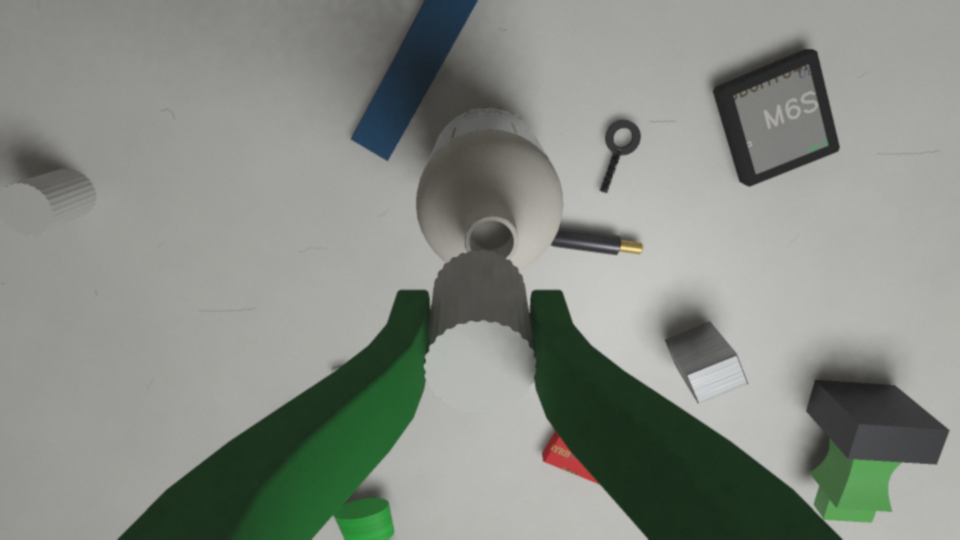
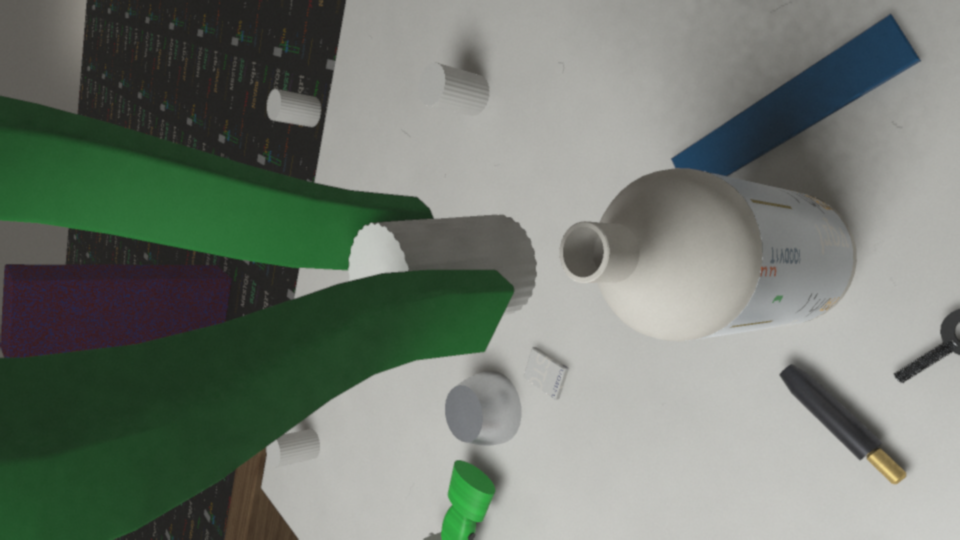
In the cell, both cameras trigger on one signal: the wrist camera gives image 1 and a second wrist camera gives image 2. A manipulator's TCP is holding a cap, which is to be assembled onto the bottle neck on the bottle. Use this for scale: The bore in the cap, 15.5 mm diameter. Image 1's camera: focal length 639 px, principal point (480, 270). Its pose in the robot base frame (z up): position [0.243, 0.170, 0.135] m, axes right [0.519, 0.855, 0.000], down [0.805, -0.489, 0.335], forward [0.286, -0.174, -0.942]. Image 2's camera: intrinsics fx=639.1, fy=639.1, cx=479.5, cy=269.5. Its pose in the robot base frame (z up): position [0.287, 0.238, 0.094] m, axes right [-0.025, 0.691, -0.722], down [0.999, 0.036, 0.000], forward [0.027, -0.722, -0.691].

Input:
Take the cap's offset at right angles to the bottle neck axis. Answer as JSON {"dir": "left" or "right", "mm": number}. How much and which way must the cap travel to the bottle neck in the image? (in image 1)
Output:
{"dir": "right", "mm": 3.3}
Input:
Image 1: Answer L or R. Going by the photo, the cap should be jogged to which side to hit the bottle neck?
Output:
R
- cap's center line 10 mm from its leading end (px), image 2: (464, 269)
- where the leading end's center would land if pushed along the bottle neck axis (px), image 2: (563, 265)
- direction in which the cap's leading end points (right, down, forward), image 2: [0.76, -0.11, 0.64]
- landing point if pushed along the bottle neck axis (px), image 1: (479, 262)
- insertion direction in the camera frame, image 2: [0.72, 0.00, 0.69]
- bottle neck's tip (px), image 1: (491, 242)
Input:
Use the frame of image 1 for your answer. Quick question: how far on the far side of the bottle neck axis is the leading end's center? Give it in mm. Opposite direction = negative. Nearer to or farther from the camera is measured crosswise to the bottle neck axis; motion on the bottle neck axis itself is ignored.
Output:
5.5
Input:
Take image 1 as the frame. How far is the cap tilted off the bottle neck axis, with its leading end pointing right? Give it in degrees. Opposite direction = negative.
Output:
0
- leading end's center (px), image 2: (501, 264)
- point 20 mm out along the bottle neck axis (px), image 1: (493, 267)
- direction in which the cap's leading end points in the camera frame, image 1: [-0.01, -0.45, 0.89]
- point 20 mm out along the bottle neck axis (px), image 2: (524, 250)
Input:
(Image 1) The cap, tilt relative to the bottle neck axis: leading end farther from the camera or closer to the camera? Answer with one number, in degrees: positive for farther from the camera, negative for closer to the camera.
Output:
-7
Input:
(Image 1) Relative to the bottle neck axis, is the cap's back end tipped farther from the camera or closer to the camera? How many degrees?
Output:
7° farther
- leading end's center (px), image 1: (479, 291)
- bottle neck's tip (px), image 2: (582, 252)
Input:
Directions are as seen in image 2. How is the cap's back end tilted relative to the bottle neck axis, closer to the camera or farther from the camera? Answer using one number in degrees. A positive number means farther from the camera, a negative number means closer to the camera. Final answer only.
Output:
3
